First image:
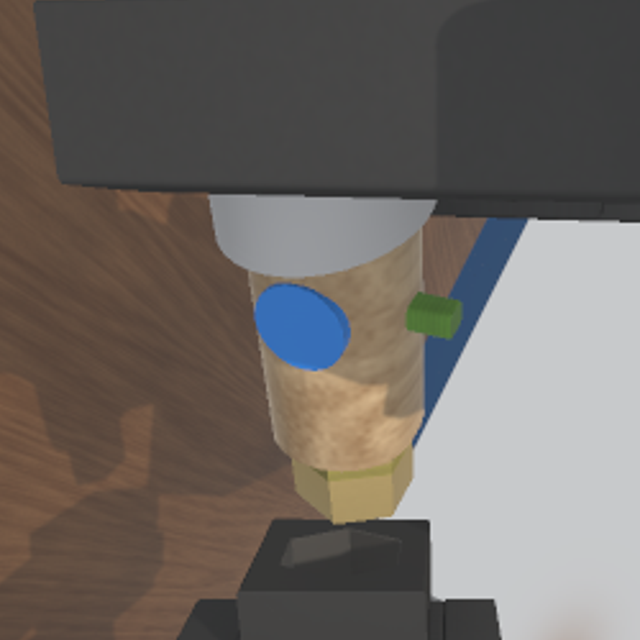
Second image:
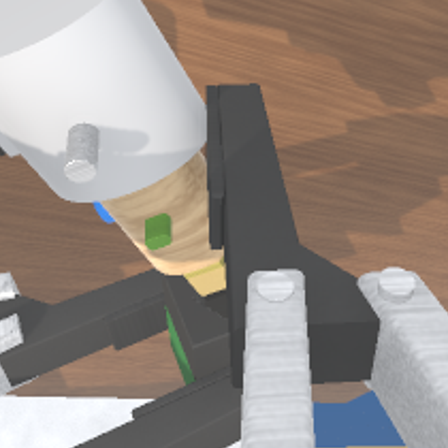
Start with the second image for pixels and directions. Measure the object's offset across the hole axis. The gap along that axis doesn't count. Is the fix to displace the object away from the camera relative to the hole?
Yes

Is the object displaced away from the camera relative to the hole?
No

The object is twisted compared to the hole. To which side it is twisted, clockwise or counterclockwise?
Clockwise

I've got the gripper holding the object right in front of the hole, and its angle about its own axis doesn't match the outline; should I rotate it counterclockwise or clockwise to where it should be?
Rotate it 17° counterclockwise.

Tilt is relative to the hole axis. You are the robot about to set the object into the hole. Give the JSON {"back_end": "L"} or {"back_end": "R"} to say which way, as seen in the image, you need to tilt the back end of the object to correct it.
{"back_end": "R"}

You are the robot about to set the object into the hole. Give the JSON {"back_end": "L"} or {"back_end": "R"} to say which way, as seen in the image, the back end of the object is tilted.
{"back_end": "L"}

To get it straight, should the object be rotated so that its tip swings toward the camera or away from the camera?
Toward the camera

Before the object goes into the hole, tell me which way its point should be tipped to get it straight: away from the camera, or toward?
Toward

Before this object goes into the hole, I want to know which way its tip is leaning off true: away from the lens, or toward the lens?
Away from the lens

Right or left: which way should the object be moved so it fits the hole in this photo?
right

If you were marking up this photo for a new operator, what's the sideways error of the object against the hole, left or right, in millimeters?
Left, 2.8 mm
